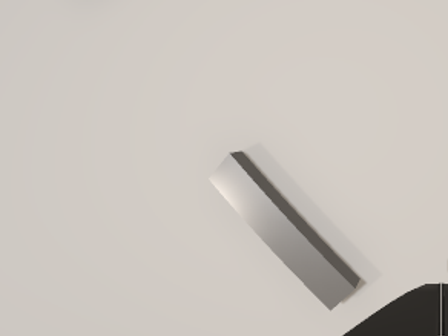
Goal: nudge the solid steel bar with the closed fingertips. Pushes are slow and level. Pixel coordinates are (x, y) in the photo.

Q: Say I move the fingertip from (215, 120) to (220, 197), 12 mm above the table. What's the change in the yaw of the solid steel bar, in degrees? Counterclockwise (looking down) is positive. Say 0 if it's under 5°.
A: 14
